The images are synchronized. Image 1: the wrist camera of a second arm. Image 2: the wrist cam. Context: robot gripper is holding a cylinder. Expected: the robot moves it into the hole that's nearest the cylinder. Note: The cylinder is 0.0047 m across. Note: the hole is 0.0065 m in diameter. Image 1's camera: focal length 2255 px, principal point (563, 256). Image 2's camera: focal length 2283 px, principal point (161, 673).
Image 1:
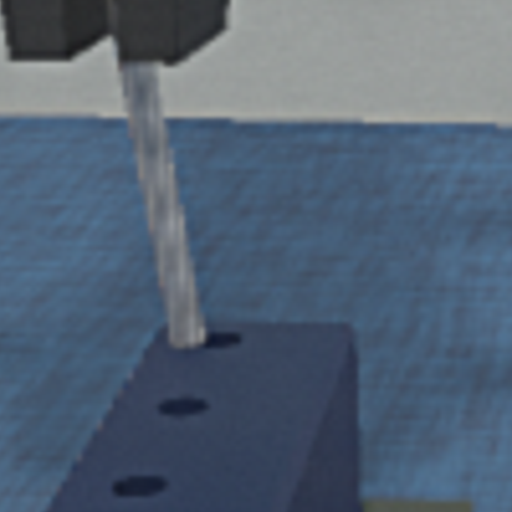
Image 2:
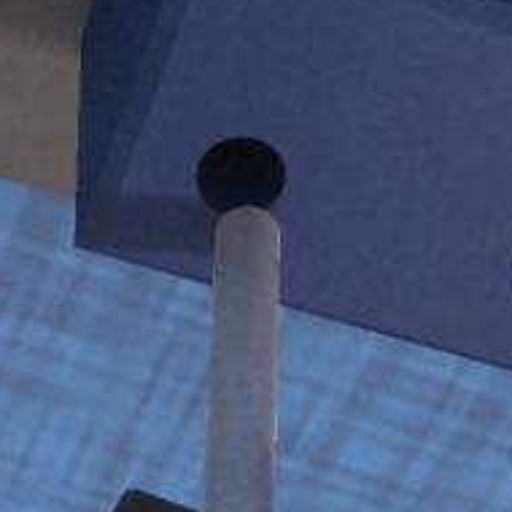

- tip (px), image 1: (188, 341)
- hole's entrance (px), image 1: (219, 339)
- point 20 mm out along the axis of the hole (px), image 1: (211, 200)
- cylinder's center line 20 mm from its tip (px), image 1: (161, 201)
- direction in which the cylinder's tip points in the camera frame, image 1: [0.13, 0.95, 0.28]
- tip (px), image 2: (247, 232)
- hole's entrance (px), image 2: (240, 177)
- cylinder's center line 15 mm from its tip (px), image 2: (242, 370)
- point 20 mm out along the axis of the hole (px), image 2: (251, 335)
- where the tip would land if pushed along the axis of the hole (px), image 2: (247, 229)
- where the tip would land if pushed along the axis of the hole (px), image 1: (188, 344)
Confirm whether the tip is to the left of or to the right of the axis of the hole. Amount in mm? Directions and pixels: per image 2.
0.2 mm right
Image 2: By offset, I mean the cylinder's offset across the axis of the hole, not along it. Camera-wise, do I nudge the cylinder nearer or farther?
nearer
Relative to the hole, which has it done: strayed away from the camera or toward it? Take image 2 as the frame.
away
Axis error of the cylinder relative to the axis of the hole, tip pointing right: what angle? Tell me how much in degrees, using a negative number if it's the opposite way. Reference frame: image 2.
4
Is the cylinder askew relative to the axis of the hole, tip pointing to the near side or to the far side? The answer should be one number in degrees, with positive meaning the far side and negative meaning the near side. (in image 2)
-6
